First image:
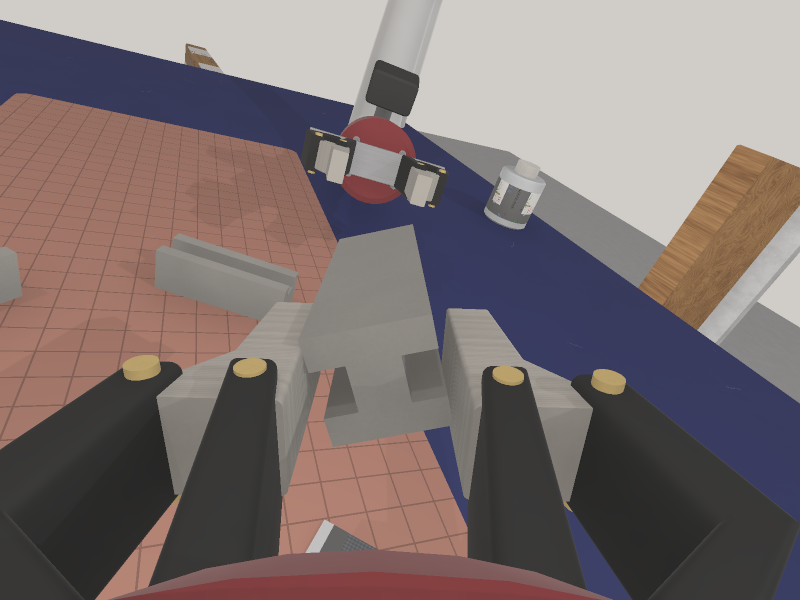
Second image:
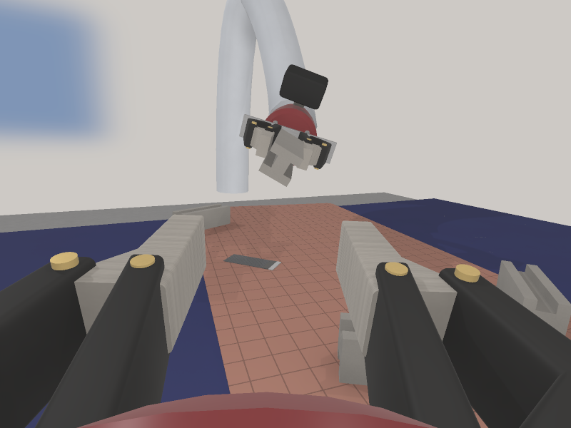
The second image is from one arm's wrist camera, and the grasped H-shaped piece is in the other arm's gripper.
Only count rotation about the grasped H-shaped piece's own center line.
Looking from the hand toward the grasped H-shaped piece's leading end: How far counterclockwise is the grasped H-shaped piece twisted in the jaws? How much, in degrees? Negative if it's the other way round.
14
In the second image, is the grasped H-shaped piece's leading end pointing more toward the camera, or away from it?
Toward
